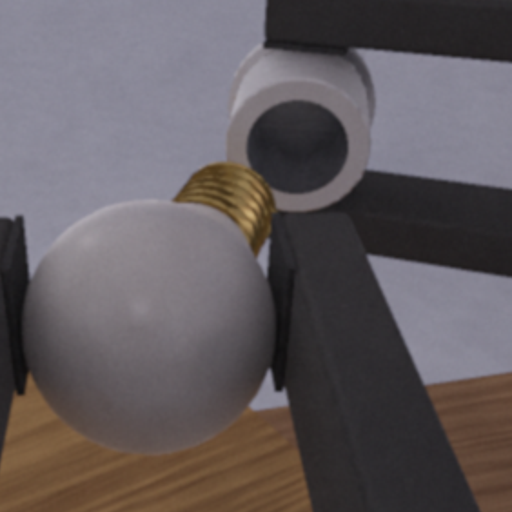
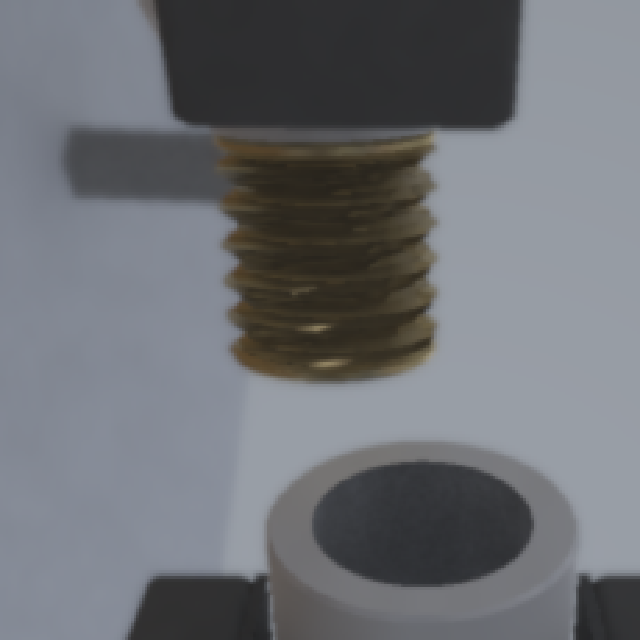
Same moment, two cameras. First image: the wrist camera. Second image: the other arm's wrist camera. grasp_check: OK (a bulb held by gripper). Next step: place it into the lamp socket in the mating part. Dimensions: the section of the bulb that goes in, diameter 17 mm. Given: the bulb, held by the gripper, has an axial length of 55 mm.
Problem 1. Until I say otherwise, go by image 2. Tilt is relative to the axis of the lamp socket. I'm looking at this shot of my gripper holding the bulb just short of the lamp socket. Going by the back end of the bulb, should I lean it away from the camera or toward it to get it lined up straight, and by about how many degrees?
Toward the camera, 11°

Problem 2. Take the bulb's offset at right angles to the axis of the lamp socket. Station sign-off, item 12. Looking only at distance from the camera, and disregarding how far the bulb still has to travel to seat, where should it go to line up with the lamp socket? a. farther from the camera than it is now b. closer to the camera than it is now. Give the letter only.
b

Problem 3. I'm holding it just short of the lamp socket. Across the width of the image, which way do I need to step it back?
To the right.
